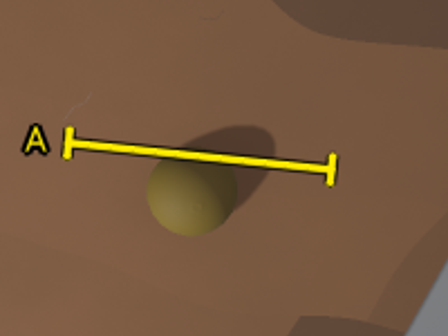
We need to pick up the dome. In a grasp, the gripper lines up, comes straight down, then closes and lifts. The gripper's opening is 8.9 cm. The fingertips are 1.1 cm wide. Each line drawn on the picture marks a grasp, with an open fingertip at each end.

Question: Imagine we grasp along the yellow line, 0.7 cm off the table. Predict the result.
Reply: It slips out as the fingers close.
